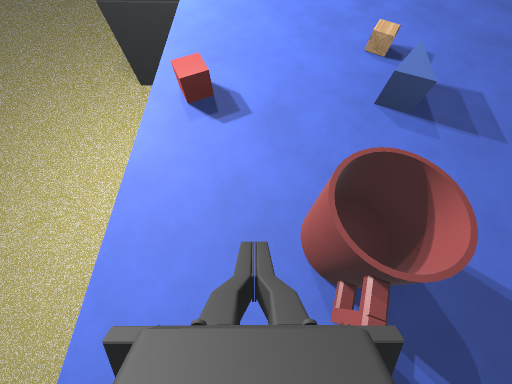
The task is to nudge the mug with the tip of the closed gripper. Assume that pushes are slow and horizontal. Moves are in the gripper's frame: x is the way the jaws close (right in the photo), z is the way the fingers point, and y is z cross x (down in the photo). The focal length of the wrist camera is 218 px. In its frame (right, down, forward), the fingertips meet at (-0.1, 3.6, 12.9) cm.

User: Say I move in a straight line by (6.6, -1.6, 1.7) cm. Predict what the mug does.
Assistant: It slides, and turns clockwise by about 15° (seen from above).

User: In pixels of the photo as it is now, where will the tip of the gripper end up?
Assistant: (356, 215)

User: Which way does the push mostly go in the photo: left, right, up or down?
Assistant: right

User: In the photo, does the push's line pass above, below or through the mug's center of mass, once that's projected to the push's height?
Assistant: Above it

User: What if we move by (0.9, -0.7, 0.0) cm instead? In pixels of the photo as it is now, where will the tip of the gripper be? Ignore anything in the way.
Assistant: (270, 242)
